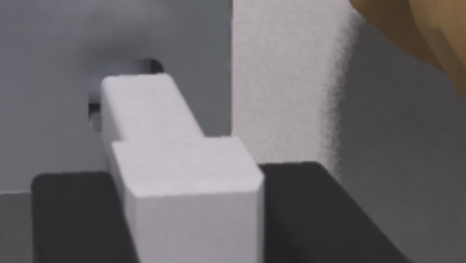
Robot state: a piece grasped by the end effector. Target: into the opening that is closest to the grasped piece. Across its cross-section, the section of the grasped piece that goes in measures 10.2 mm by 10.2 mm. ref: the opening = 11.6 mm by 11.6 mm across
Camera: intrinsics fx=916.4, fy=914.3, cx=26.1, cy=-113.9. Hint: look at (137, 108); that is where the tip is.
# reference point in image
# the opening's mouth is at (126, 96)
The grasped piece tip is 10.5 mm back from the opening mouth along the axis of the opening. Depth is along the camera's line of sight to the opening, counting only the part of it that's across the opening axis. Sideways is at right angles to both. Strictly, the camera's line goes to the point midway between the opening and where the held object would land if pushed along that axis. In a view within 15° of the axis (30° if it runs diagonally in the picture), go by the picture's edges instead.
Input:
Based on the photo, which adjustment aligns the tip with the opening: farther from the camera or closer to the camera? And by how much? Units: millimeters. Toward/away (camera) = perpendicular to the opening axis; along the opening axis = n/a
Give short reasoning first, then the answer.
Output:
Tip at (137, 108), opening at (126, 96)
Gap along the axis ≈ 10.5 mm
Pushed straight in, it lands at (126, 81)
Its miss has a component of 13.8 px closer to the camera
Scale that way ≈ 6.2 px/mm
Offset = 13.8 / 6.2 = 2.2 mm
Answer: farther, 2.2 mm
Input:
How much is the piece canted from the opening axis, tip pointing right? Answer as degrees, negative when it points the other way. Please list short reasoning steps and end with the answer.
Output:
Tip at (137, 108)
30 mm back along its center line: (182, 216)
If it were straight, that would be at (181, 216)
The difference has a component of 1.5 px right
At about 9.2 px/mm, that's 1.5 / 9.2 = 0.2 mm
Its tail end leans asin(0.2 / 30) = 0° that way
Answer: 0
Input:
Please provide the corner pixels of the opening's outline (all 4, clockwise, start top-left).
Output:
(87, 61), (163, 58), (164, 130), (89, 133)
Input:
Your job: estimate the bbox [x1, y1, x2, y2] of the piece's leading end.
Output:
[103, 75, 170, 141]
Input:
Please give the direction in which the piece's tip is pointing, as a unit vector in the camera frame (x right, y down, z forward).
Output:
[-0.05, -0.15, 0.99]
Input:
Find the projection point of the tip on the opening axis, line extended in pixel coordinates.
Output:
(137, 124)
